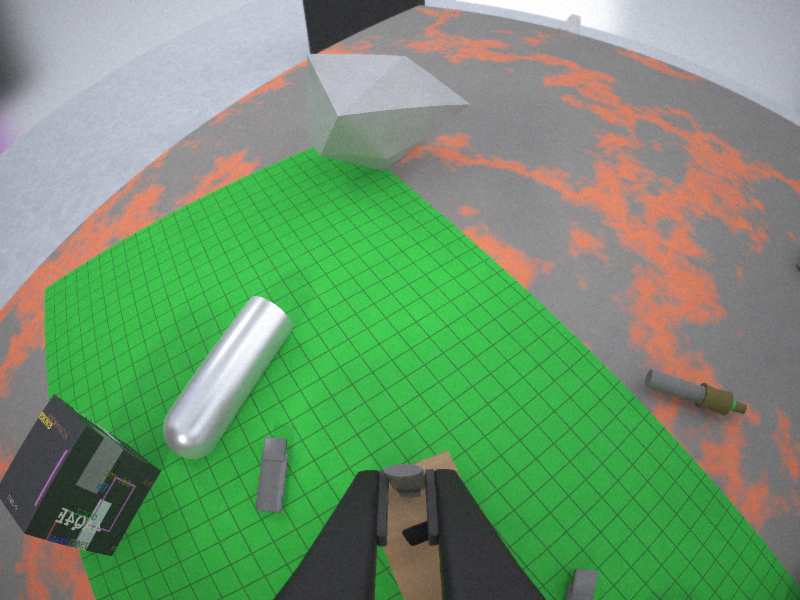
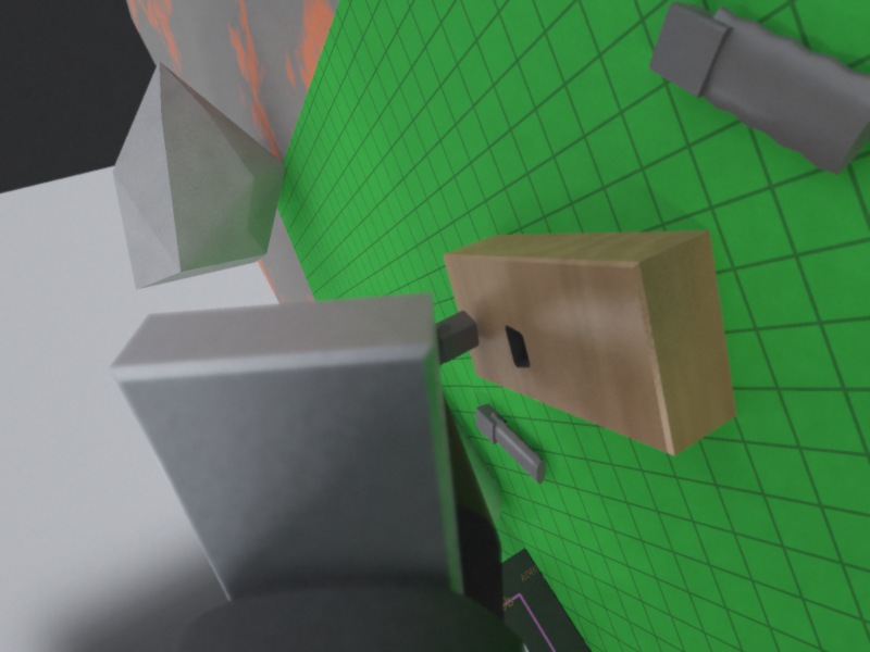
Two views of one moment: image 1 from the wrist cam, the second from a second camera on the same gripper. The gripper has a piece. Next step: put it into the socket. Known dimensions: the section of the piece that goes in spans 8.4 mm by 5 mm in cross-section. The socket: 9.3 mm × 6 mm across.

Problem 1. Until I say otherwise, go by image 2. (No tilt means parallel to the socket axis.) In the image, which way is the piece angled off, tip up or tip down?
Tip up

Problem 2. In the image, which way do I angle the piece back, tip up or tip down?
Tip down

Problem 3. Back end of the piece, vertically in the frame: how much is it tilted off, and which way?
3°, down

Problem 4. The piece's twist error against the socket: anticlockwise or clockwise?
The twist error is clockwise.

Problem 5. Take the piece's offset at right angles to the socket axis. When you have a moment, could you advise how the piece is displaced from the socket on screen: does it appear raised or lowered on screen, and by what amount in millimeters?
Raised, 7.5 mm

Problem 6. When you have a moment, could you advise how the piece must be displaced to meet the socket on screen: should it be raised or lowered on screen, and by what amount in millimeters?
Lowered, 7.5 mm

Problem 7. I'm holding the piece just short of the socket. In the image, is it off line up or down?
up

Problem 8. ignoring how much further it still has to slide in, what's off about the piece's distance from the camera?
it's too far

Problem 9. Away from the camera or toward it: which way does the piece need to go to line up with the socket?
toward

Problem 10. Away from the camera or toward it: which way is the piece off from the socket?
away
